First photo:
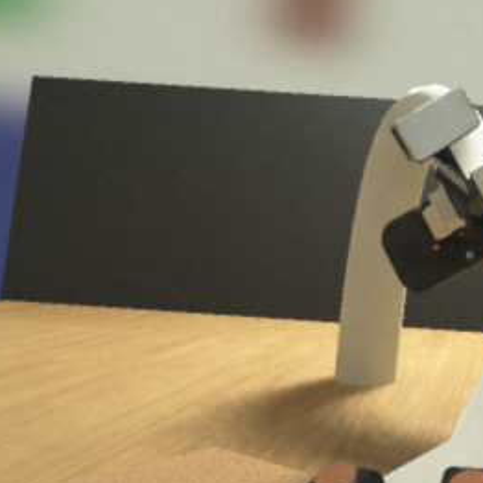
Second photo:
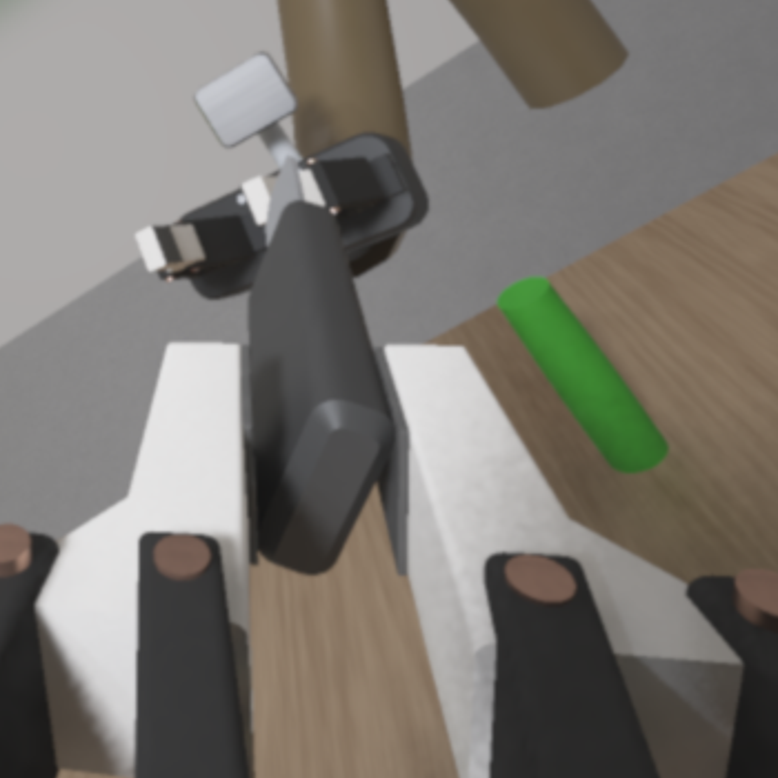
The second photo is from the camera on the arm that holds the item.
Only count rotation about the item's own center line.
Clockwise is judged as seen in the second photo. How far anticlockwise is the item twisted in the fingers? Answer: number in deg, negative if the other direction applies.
-21

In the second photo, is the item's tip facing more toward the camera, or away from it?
Away
